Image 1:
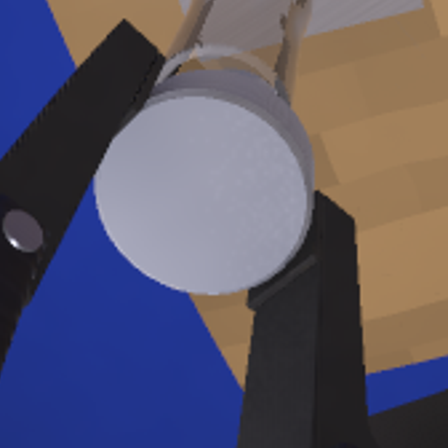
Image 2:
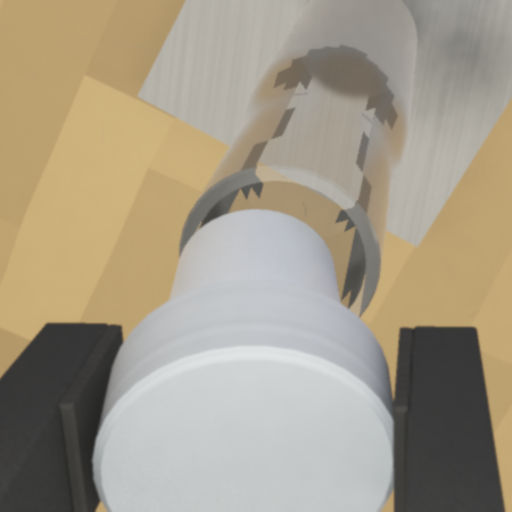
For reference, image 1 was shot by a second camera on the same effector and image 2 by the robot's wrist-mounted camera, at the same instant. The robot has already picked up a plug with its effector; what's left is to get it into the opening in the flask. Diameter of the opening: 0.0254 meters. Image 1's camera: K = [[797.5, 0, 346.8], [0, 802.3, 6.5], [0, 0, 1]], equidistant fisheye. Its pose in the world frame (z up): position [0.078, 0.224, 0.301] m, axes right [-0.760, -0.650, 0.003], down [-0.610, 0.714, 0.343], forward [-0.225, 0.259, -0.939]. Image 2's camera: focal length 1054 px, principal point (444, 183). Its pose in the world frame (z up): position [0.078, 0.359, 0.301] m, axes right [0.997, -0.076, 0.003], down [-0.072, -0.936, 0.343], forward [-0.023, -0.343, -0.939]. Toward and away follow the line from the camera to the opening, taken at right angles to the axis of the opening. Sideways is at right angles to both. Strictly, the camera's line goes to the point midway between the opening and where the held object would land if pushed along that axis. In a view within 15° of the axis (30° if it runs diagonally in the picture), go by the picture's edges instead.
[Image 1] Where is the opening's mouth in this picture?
(218, 112)

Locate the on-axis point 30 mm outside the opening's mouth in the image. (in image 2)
(244, 363)

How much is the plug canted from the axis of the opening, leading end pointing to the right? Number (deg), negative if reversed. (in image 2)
-10

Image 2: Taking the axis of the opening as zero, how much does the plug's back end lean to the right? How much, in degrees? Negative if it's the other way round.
10

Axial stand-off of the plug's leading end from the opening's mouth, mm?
2.4 mm

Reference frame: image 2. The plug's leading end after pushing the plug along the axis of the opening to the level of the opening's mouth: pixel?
(259, 269)

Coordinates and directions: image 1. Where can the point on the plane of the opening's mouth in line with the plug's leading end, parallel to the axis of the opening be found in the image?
(233, 118)

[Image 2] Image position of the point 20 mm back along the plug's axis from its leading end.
(253, 362)

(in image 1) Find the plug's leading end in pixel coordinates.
(231, 123)

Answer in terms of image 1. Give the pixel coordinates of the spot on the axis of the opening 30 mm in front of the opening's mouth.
(193, 194)

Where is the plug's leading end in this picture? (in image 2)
(256, 276)

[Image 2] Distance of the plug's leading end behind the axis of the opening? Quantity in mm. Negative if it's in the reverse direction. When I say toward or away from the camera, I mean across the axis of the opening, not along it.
2.3

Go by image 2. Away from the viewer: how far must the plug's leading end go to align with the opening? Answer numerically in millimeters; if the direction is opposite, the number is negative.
-2.3

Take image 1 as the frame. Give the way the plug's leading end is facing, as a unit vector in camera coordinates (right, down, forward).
[-0.02, -0.15, 0.99]

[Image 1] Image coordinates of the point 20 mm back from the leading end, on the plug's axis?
(218, 156)

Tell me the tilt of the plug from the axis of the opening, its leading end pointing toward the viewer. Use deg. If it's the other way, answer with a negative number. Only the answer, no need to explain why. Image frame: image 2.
6

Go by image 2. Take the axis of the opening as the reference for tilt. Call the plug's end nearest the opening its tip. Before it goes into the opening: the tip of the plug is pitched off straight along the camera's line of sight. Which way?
Toward the lens

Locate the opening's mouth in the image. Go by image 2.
(279, 261)

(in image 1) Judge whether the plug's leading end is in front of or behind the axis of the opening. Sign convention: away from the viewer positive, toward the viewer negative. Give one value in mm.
0.2

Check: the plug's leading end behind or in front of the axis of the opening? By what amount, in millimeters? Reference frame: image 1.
0.2 mm behind
